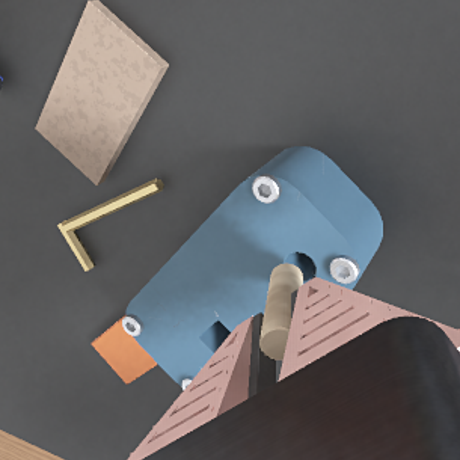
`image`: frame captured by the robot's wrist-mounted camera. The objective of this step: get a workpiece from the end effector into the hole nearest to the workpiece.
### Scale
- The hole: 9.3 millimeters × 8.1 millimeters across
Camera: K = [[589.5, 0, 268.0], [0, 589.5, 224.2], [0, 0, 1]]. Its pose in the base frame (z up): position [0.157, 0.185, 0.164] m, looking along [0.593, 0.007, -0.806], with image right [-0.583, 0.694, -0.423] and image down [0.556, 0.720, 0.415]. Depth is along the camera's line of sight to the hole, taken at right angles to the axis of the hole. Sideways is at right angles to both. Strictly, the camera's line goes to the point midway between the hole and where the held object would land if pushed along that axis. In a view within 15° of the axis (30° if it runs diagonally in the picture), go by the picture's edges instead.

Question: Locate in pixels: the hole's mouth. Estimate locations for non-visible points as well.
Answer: [299, 267]
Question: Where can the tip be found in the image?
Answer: [286, 277]
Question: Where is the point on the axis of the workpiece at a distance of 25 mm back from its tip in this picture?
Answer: [280, 334]
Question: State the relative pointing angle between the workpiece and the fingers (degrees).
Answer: 6°
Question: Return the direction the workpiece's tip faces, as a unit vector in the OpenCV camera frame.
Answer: [0.08, -0.37, 0.93]
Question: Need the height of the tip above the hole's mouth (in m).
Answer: 0.0054 m
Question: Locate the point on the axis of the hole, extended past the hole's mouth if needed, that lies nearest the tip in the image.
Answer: [291, 278]
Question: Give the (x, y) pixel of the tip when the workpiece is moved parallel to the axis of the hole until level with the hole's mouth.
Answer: [295, 266]
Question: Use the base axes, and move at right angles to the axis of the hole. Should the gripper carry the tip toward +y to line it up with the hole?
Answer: yes
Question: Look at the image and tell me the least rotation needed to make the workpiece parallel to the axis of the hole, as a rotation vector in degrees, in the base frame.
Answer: [12, 17, 0]
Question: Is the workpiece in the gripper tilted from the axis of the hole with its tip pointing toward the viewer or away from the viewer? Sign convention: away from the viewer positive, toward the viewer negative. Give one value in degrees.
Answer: +16
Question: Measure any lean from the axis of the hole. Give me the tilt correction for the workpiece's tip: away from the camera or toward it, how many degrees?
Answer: Toward the camera, 16°
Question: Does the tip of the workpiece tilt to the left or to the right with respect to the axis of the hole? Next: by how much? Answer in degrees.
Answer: left, 14°
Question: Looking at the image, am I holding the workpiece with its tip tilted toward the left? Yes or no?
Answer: Yes
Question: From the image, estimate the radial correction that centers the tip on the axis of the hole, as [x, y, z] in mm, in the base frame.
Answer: [-0.6, 0.9, 0.0]
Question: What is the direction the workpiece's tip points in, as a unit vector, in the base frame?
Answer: [0.30, -0.20, -0.93]
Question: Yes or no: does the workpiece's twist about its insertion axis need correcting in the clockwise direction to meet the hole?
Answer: No
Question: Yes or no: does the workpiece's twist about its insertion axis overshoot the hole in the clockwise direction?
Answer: Yes
